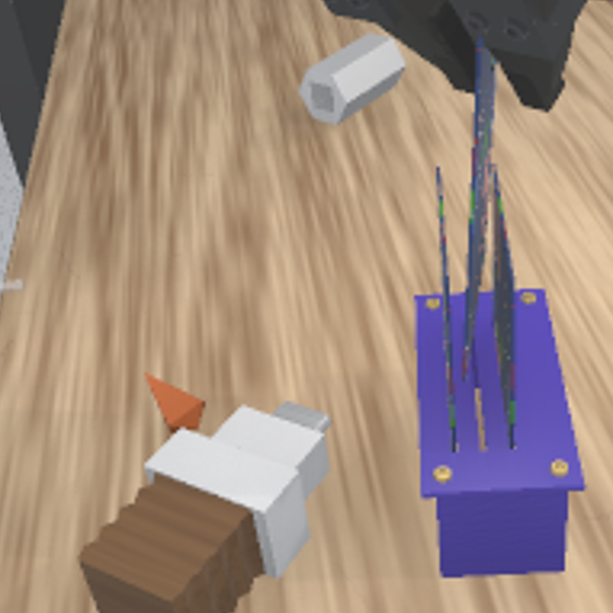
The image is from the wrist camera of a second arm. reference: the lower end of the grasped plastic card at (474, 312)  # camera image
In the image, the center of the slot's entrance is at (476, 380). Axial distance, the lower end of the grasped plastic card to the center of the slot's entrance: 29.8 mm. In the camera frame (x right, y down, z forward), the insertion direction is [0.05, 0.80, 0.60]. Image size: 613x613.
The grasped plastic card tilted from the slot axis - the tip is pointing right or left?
left
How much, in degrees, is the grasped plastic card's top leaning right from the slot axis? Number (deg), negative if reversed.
4
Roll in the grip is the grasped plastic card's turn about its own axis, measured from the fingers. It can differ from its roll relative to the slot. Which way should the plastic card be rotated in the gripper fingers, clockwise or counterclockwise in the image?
Clockwise
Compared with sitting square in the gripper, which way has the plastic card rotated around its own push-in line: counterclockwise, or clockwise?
It has rotated counterclockwise, by 32 degrees.
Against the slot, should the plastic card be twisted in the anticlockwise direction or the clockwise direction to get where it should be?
anticlockwise
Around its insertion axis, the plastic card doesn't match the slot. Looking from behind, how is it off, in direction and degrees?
Clockwise by 9°
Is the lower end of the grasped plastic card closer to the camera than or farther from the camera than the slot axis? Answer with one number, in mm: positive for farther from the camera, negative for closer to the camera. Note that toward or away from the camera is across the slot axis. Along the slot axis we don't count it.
-8.7
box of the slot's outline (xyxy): [467, 322, 486, 448]
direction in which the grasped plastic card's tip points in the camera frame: [-0.01, 0.79, 0.61]
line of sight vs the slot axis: 49°
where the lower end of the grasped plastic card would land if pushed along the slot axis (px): (476, 401)
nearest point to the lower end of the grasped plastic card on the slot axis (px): (474, 291)
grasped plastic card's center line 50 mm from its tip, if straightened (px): (470, 130)
